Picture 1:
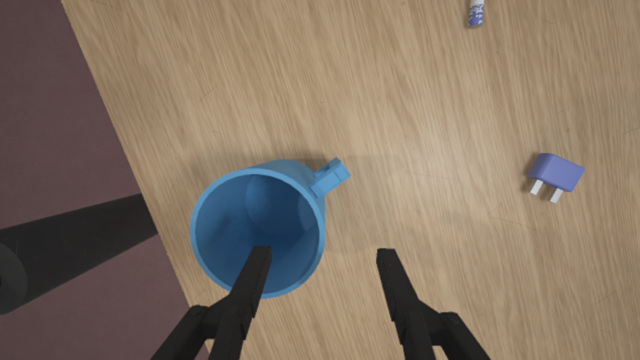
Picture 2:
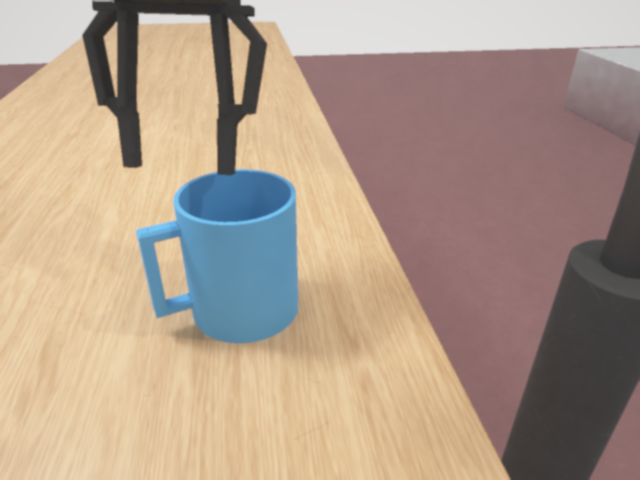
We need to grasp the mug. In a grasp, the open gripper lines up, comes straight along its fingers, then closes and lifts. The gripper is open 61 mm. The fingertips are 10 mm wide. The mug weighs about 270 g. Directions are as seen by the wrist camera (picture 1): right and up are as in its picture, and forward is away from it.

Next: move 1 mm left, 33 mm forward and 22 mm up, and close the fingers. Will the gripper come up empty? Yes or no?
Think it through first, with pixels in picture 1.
Open fingertips: (279, 207) and (364, 209)
Their height above the table: 81 mm
Way in: clear.
The fingers overlap it by 24 mm from their tips.
Width at the pads: 7 mm
Once gripped, the pads press on it about 10° from head-on.
Weight: about 270 g
Center of mass: (281, 207)
The pads can hold that.
Answer: No

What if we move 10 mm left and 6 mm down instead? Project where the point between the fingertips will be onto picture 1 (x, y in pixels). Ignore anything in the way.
(307, 263)

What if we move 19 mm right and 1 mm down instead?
(356, 256)
